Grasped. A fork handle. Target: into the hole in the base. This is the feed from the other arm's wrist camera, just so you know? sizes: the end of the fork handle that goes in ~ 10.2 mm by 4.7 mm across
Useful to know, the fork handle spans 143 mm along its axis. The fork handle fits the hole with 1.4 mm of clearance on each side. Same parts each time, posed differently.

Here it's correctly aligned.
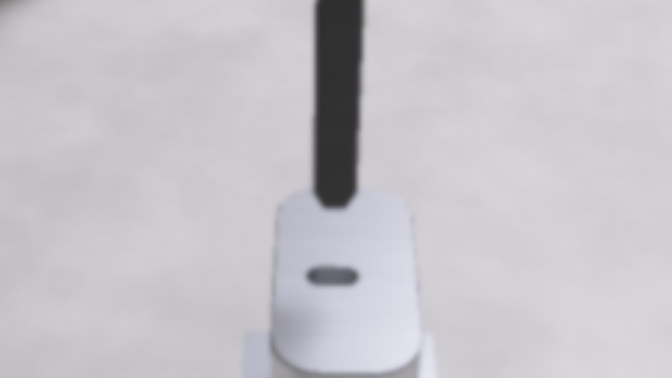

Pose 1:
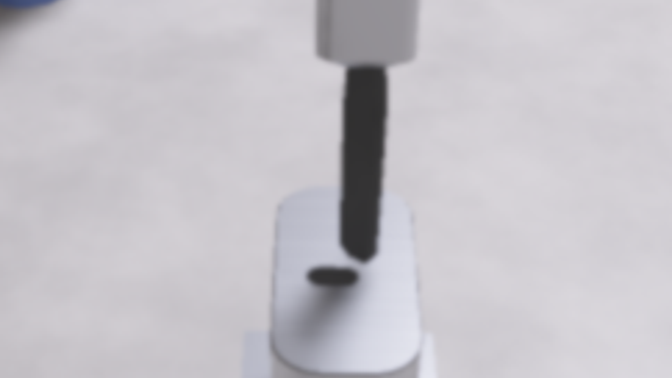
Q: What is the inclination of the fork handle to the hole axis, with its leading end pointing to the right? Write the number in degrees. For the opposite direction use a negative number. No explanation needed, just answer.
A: 0

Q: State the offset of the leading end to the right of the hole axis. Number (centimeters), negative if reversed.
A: 0.59

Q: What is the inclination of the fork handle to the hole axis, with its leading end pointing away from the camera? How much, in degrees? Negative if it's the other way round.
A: 14

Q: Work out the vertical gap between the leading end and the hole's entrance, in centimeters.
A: 0.25 cm

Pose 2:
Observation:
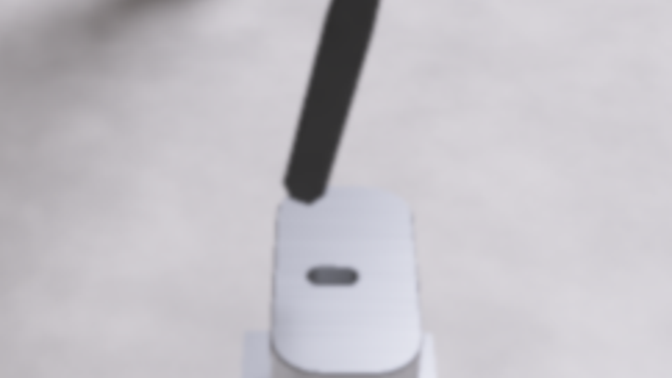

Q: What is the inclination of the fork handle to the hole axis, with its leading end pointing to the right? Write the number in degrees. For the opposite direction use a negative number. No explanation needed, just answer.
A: -10

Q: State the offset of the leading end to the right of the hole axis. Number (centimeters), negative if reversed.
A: -0.76

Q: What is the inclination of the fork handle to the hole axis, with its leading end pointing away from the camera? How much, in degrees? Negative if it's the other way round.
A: 12

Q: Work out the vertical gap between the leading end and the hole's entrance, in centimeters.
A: 2.27 cm

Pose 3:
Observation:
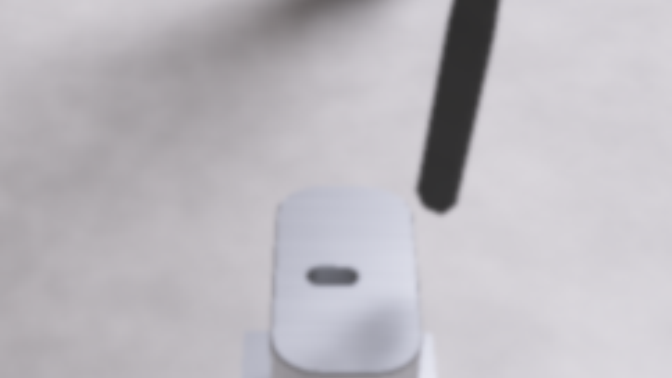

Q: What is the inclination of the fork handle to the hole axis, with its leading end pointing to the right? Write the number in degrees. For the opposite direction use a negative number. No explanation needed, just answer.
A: -4

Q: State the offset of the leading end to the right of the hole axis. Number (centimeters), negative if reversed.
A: 2.25

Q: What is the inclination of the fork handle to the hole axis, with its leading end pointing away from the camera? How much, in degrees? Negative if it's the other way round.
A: 8

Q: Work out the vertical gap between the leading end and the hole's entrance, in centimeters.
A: 2.09 cm

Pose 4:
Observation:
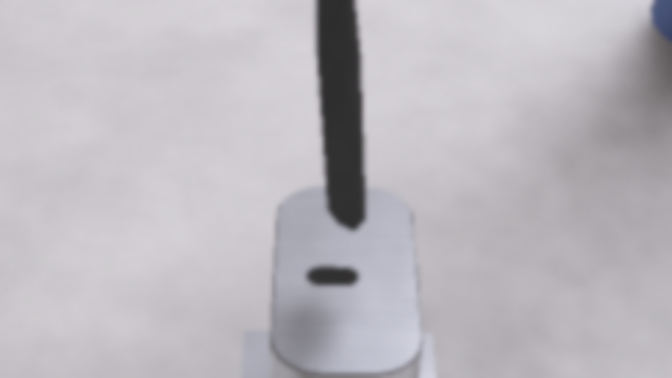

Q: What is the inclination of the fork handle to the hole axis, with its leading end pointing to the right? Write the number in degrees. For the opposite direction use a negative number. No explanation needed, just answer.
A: 3

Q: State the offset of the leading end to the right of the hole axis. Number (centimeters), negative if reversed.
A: 0.30

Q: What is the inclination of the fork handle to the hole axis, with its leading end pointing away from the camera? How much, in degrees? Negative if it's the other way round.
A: 10

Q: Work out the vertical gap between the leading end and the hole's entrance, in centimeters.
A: 1.59 cm

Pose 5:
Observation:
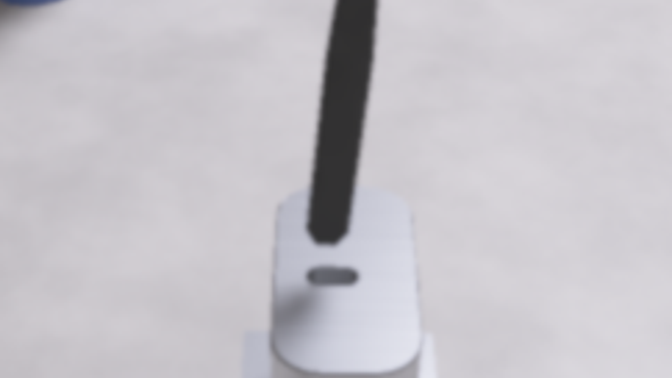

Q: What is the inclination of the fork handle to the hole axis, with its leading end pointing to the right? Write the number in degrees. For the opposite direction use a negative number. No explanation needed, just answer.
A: -4

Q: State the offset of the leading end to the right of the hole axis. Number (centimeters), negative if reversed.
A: -0.18

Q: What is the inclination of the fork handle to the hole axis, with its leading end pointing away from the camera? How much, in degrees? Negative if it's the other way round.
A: 5

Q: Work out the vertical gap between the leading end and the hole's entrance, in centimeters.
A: 1.00 cm

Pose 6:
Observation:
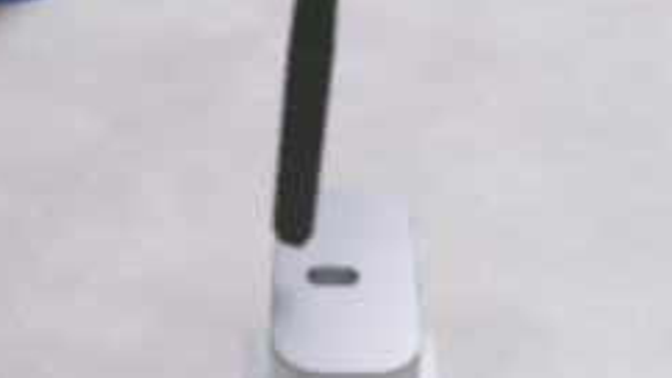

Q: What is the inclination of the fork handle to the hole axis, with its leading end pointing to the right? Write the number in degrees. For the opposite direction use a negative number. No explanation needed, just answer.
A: -4

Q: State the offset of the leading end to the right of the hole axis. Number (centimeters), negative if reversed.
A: -0.98

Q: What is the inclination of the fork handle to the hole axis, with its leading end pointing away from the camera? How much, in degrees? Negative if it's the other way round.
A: 1

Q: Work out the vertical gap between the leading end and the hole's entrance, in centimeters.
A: 1.01 cm

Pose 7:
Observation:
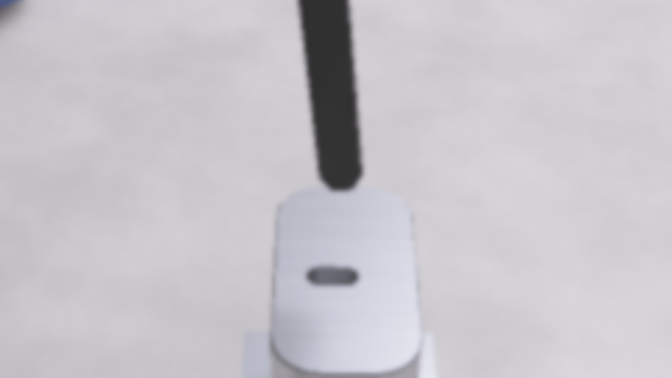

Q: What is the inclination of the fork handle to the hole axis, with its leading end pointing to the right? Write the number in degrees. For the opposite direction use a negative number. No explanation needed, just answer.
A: 5

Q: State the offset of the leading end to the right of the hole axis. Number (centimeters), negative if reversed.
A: 0.15

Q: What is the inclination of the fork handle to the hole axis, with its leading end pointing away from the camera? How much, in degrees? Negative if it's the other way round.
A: 9

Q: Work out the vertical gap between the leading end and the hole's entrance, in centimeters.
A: 2.67 cm
